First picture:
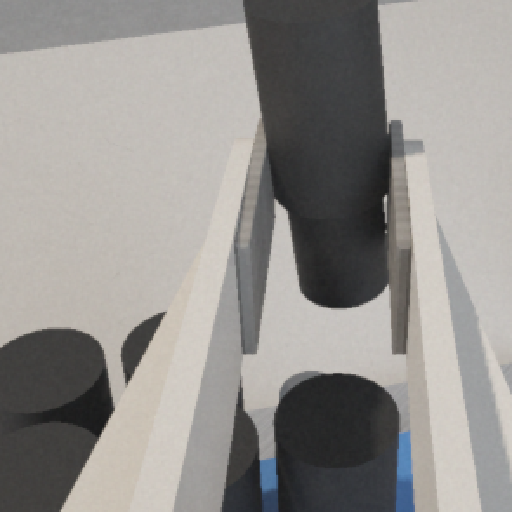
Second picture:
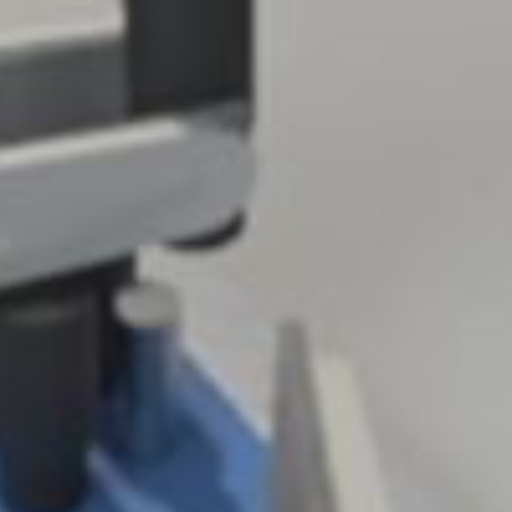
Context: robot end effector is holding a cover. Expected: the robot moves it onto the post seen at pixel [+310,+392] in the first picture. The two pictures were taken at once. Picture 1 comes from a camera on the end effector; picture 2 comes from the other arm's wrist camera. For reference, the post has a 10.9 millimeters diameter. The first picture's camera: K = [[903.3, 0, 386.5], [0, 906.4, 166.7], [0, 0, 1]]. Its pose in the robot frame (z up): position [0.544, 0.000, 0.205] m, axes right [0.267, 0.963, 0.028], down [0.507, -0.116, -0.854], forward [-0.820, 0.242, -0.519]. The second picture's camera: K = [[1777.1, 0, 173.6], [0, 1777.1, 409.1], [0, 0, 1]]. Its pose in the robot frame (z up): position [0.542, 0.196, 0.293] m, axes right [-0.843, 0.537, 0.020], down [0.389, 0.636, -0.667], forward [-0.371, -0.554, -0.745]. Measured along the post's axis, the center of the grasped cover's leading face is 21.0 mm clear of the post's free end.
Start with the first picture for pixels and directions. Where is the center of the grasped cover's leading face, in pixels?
[344, 279]

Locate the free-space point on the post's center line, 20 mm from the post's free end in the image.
[308, 304]

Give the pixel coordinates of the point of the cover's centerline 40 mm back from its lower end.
[318, 65]

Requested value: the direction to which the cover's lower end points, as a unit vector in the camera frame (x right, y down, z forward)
[0.07, 0.84, 0.54]

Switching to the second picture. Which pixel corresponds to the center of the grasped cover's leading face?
[196, 223]

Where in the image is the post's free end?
[149, 302]

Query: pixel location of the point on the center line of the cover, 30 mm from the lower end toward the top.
[190, 55]

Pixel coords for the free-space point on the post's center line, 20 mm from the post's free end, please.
[151, 211]

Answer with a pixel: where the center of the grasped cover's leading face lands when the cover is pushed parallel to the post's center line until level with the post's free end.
[192, 319]

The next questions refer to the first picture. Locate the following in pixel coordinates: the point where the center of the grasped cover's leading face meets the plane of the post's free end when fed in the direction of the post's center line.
[344, 371]

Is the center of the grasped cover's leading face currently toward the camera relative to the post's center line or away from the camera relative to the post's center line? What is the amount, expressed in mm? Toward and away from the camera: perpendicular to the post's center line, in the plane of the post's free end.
away, 5.2 mm

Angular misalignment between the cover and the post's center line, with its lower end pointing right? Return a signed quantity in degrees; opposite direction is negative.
6
